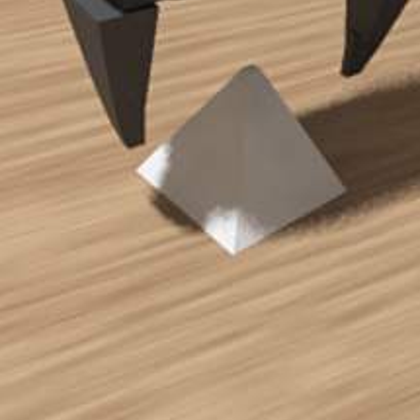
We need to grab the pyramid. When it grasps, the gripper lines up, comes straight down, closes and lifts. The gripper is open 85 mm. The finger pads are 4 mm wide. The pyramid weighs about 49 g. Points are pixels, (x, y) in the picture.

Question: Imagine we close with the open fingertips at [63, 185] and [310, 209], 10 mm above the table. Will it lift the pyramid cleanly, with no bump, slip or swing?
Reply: No.
